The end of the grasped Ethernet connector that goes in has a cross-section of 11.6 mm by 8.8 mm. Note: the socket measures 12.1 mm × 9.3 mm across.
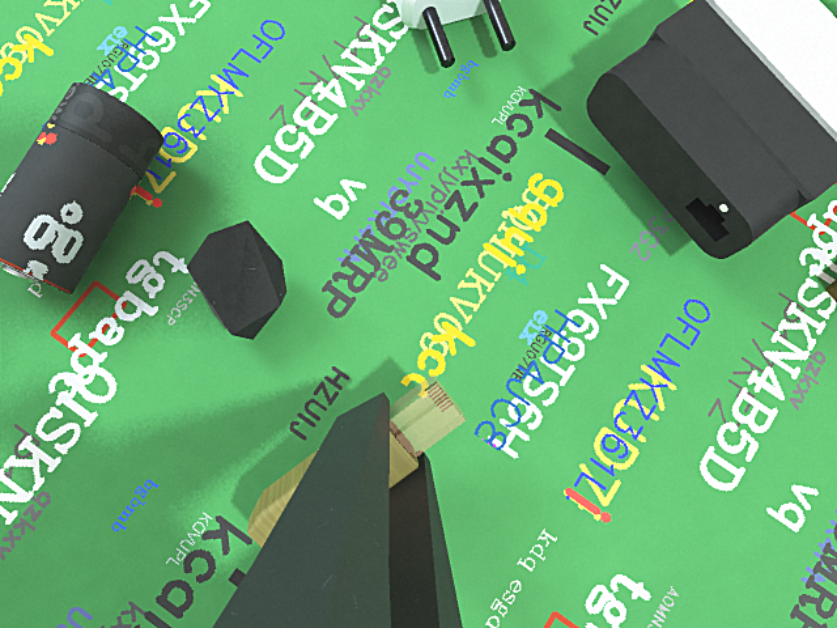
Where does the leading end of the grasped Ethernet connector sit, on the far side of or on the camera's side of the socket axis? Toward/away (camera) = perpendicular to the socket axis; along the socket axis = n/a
Camera's side

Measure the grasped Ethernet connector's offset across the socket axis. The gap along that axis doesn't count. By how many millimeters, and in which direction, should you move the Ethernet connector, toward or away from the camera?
2.4 mm away from the camera

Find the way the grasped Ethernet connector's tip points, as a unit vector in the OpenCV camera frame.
[0.80, -0.60, -0.04]

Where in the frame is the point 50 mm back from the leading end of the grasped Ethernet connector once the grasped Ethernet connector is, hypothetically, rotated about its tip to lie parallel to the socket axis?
(271, 533)

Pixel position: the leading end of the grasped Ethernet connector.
(449, 396)

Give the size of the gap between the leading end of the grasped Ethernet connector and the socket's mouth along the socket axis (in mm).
81.0 mm

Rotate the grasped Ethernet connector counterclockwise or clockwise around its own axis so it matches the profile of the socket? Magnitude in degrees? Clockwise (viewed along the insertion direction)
Counterclockwise, 25.4 degrees

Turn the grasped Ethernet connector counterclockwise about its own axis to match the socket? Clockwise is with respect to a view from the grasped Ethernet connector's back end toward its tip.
Yes

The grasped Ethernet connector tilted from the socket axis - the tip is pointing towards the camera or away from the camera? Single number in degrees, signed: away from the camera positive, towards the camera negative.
-11.4

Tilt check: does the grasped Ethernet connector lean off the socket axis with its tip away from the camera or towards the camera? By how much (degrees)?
Towards, 11.4 degrees

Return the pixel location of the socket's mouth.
(706, 220)

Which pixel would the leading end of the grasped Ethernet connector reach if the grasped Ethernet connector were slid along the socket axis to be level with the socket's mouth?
(699, 203)
